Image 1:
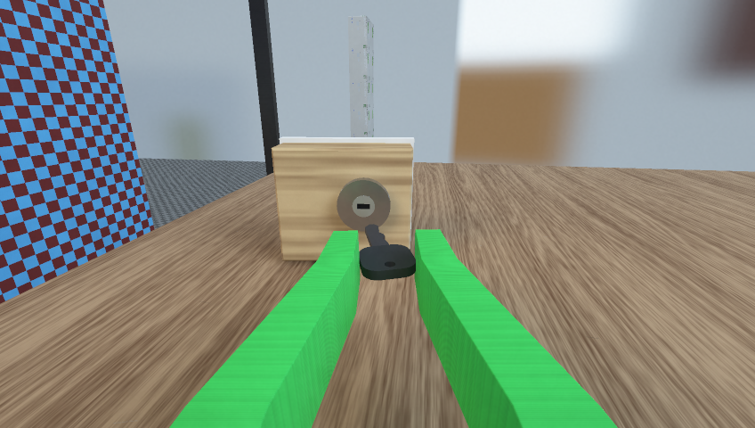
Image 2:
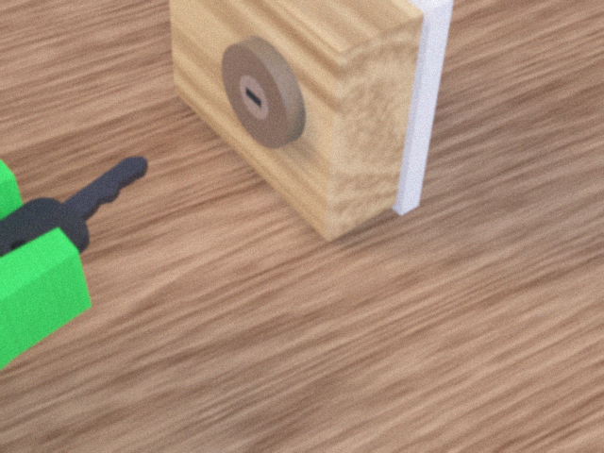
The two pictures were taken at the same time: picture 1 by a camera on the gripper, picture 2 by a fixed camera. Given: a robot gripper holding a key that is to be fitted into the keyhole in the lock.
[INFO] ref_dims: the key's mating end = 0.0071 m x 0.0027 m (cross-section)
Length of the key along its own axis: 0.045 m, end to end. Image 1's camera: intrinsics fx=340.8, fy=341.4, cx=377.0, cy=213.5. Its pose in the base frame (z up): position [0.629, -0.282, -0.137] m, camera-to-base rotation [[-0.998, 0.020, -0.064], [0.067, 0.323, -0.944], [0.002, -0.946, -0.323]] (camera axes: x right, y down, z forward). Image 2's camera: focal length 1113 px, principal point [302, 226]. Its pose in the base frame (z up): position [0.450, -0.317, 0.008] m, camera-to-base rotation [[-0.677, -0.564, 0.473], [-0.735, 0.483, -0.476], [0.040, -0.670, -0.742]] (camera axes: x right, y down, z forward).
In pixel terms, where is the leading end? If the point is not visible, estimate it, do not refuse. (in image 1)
[371, 226]
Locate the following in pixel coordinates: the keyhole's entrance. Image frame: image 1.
[363, 206]
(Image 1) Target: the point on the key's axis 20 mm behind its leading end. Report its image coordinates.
[379, 244]
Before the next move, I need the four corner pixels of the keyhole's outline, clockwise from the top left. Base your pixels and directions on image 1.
[357, 203], [369, 203], [369, 208], [357, 208]
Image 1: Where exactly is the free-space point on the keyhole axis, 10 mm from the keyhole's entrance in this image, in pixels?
[362, 211]
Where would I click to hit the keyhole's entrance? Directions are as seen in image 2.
[253, 97]
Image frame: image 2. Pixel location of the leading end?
[144, 161]
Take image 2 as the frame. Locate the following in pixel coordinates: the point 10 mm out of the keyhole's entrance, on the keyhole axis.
[223, 111]
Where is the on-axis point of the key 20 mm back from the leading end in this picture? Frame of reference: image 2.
[86, 204]
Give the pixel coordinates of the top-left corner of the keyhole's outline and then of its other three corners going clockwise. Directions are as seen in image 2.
[245, 86], [261, 100], [261, 109], [245, 94]
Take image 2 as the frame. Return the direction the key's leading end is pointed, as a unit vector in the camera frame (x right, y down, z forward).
[0.66, -0.55, 0.51]
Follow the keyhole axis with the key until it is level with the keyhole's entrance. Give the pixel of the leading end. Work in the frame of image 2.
[266, 103]
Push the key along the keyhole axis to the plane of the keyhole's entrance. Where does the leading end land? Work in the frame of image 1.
[373, 202]
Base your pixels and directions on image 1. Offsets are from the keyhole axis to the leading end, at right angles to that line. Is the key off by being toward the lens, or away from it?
Toward the lens, 3 mm.
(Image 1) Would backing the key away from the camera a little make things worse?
No
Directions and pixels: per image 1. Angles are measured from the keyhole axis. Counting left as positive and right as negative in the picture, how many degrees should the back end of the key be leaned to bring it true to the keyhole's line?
11°
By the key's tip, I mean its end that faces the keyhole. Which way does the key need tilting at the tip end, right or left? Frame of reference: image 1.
Right
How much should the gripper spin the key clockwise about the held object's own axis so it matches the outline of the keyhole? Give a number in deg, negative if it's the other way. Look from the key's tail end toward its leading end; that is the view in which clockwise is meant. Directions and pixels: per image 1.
1
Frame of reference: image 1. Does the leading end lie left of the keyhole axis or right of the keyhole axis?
Right
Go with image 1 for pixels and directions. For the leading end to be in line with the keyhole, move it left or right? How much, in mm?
6 mm left
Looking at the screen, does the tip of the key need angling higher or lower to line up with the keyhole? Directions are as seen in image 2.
Lower
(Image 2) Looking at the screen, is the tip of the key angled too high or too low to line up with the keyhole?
Too high
